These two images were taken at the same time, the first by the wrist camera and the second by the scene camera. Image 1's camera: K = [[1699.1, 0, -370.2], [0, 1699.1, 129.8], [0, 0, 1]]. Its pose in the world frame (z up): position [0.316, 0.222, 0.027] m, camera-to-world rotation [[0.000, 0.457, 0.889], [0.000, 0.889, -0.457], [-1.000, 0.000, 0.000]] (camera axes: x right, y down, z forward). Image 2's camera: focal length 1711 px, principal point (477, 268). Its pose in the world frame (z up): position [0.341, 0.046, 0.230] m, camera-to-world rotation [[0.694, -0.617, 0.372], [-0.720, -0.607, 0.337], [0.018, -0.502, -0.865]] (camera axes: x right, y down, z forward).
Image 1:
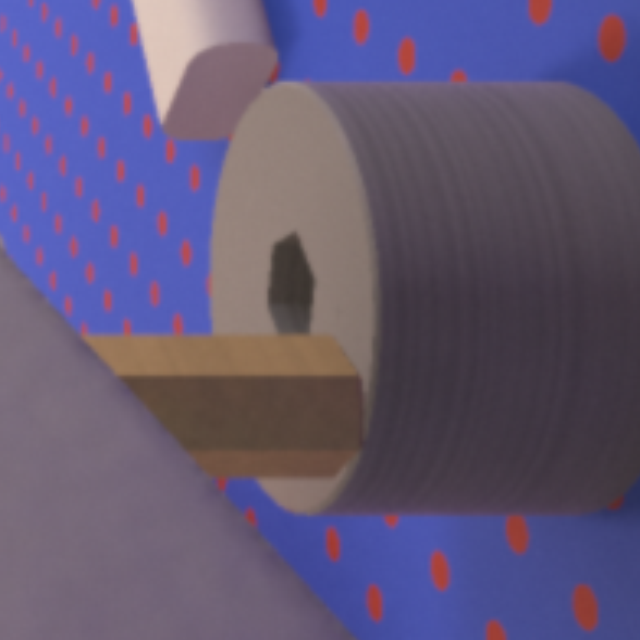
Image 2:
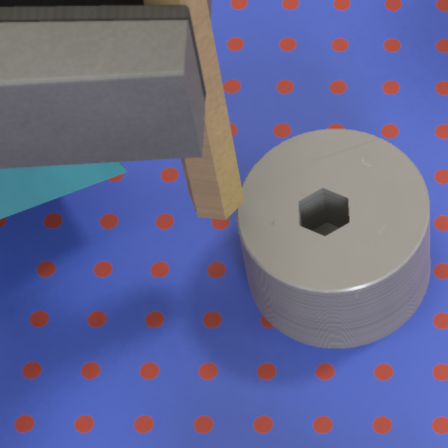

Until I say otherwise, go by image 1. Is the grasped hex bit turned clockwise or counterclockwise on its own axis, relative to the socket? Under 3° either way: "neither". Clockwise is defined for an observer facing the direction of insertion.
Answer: Counterclockwise
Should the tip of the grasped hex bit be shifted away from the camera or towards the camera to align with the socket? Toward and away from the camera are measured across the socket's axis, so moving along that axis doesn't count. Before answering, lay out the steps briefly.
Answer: Image 1: leading end at (340, 406), socket at (290, 292)
Image 2: leading end at (217, 199), socket at (323, 211)
Let g be the gap along the axis, d the offset away from image 1's camera, and s the offset downward in image 1
s ≈ 8.2 mm
In image 1 it looks -2.9 mm out along the axis: 0.93 g + 0.36 d - 0.01 s = -2.9
In image 2 it looks -18.1 mm across the axis (right is positive): 0.95 d - 0.31 s = -18.1
Solving: g = 3.3 mm, d = -16.4 mm
So: Away
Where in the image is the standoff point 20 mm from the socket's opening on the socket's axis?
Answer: (33, 292)
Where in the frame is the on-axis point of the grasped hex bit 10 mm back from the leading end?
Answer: (193, 406)
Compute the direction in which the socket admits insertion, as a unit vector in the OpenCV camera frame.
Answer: [1.00, 0.00, 0.00]
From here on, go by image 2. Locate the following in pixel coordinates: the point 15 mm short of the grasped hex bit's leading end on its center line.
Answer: (206, 151)
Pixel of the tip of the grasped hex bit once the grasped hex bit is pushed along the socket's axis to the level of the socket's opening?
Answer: (219, 209)
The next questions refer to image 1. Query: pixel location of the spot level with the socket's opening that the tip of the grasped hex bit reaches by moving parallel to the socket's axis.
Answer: (388, 406)
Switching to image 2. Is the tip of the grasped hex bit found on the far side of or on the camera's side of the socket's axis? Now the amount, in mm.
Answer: Far side, 3.7 mm
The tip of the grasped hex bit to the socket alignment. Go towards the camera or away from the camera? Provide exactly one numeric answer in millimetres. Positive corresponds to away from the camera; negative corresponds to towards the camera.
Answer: -3.7
